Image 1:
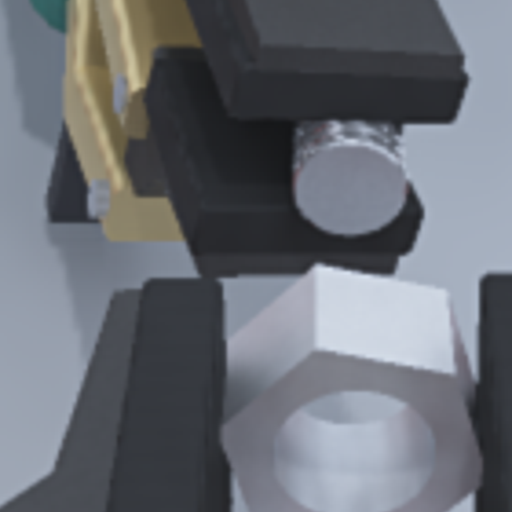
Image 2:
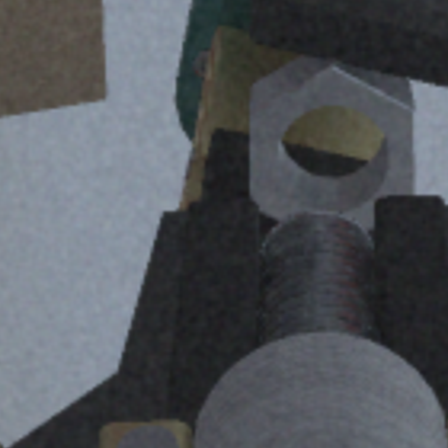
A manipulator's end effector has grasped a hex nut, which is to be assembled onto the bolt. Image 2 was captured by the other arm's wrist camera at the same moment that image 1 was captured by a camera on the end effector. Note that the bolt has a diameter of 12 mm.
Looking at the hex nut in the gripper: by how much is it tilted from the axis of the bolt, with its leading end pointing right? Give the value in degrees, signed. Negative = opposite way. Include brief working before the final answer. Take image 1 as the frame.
Leading end at (352, 365)
10 mm back along its center line: (354, 453)
If it were straight, that would be at (354, 453)
The difference has a component of 0.0 px right
At about 12.66 px/mm, that's 0.0 / 12.66 = 0.0 mm
Its rear end leans asin(0.0 / 10) = 0° that way
So: 0

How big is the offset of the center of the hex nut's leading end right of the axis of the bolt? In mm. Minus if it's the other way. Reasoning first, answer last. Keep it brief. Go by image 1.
Leading end at (352, 365), bolt at (350, 189)
Gap along the axis ≈ 27.3 mm
Pushed straight on, it lands at (348, 173)
Its miss has a component of 1.1 px left
Scale that way ≈ 10.01 px/mm
Offset = 1.1 / 10.01 = 0.1 mm
So: -0.1

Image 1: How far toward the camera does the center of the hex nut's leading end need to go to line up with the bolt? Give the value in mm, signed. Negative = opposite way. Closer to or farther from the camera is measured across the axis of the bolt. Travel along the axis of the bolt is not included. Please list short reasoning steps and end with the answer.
Image 1: leading end at (352, 365), bolt at (350, 189)
Image 2: leading end at (333, 159), bolt at (318, 264)
Let g be the gap along the axis, d the offset away from image 1's camera, and s the offset to the right in image 1
s ≈ -0.1 mm
In image 1 it looks 14.4 mm out along the axis: 0.59 g + 0.81 d = 14.4
In image 2 it looks 1.9 mm across the axis (right is positive): -0.96 d + 0.27 s = 1.9
Solving: g = 27.2 mm, d = -2.0 mm
So: -2.0
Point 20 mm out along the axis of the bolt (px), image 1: (353, 325)
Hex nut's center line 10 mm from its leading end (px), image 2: (331, 127)
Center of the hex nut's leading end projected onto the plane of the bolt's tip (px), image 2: (337, 269)

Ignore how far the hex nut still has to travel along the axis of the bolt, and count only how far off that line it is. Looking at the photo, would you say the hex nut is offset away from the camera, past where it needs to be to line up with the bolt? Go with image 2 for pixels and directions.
Yes

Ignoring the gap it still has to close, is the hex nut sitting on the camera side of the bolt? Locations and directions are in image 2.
No
